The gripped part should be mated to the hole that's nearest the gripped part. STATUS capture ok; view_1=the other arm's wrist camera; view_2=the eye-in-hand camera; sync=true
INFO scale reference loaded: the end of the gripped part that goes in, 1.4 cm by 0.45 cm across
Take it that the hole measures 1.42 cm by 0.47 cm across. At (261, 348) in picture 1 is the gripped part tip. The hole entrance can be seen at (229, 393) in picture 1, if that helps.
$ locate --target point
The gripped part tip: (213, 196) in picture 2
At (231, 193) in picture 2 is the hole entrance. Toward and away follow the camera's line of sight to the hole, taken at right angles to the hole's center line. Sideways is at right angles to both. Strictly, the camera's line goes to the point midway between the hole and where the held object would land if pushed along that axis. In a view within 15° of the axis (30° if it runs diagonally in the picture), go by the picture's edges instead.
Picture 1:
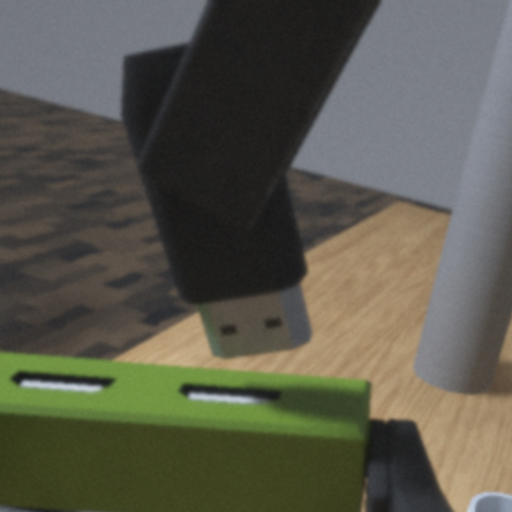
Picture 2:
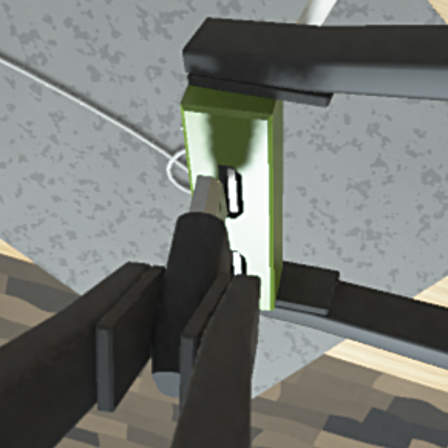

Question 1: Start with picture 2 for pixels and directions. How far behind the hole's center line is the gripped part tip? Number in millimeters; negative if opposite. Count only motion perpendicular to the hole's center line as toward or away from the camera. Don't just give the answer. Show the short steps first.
Picture 2: leading end at (213, 196), hole at (231, 193)
Picture 1: leading end at (261, 348), hole at (229, 393)
Let g be the gap along the axis, d the offset away from picture 2's camera, and s the offset to the right in picture 2
s ≈ -3.2 mm
In picture 2 it looks 1.6 mm out along the axis: 0.68 g + 0.74 d + 0.01 s = 1.6
In picture 1 it looks 4.7 mm across the axis (right is positive): -0.88 d - 0.48 s = 4.7
Solving: g = 6.3 mm, d = -3.6 mm
Final answer: -3.6
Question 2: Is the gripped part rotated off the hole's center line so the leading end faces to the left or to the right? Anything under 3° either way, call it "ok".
left
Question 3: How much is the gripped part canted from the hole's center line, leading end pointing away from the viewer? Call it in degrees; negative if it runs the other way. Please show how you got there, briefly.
Leading end at (213, 196)
30 mm back along its center line: (185, 339)
If it were straight, that would be at (176, 316)
The difference has a component of 23.3 px away from the viewer
At about 3.51 px/mm, that's 23.3 / 3.51 = 6.6 mm
Its back end leans asin(6.6 / 30) = 13° that way, so its leading end points toward the viewer
Final answer: -13
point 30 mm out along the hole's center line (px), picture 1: (220, 173)
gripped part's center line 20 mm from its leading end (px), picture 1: (222, 205)
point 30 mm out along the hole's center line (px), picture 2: (199, 305)
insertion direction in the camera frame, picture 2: [0.05, -0.75, 0.66]
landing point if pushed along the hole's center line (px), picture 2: (220, 175)
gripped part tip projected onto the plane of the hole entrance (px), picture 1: (262, 389)
